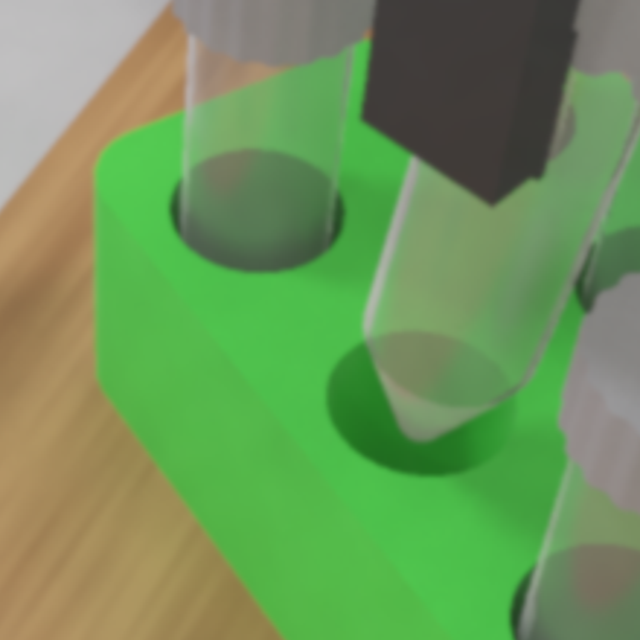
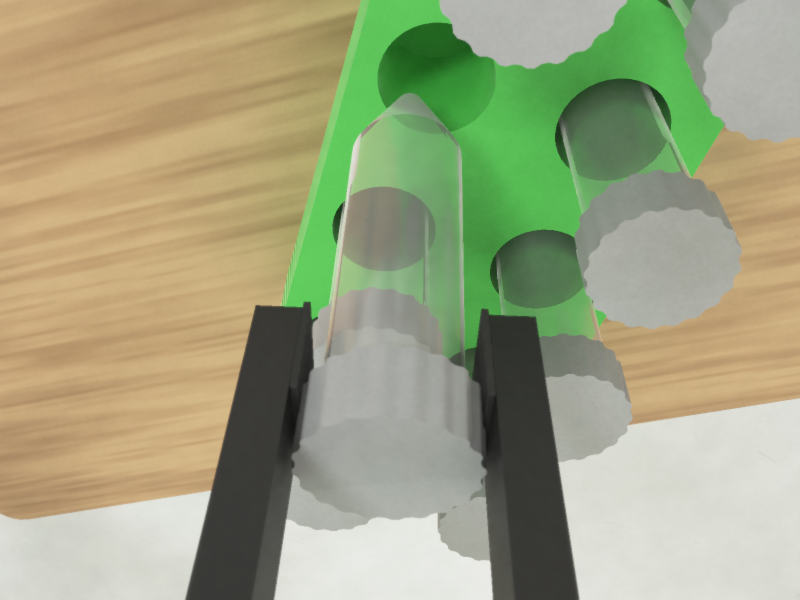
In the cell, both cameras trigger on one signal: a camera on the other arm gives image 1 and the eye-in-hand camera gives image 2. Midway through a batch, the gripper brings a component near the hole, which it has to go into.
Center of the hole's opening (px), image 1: (421, 401)
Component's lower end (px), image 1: (419, 423)
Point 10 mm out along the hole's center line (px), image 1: (430, 355)
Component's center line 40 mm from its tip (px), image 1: (486, 243)
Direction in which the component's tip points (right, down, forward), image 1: [-0.06, 0.53, 0.85]
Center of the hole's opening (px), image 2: (436, 80)
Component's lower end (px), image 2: (410, 104)
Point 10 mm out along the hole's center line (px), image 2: (437, 100)
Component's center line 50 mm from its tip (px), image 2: (401, 253)
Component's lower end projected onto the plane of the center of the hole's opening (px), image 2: (410, 96)
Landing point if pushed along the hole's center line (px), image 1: (416, 440)
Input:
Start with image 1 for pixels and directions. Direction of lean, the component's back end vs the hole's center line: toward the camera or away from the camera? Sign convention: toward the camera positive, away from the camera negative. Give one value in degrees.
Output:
4
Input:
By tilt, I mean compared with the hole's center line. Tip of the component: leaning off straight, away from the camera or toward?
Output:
Away
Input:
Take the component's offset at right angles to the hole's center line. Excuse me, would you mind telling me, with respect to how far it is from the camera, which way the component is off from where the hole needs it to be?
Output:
Too near the camera
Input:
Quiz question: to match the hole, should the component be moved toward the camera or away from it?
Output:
Away from it
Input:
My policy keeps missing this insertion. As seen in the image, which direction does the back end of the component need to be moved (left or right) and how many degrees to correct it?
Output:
Left, 5 degrees
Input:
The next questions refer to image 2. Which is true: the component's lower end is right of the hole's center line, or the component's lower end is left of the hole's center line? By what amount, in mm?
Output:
Left, 6.1 mm
